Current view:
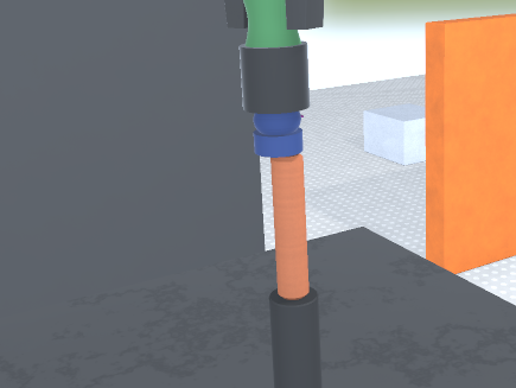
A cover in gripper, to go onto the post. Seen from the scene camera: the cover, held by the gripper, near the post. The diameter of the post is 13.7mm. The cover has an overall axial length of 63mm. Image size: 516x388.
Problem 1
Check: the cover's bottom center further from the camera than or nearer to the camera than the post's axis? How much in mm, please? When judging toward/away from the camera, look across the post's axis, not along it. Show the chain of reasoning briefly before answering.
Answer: Bottom at [278, 151], post at [286, 153]
Gap along the axis ≈ 1.4 mm
Pushed straight on, it lands at [279, 154]
Its miss has a component of 0.2 px nearer to the camera
Scale that way ≈ 0.62 px/mm
Offset = 0.2 / 0.62 = 0.3 mm
=> Nearer, 0.3 mm
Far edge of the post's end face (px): [286, 150]
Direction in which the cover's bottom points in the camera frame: [0.04, 0.97, 0.23]
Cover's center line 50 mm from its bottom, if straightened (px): [272, 30]
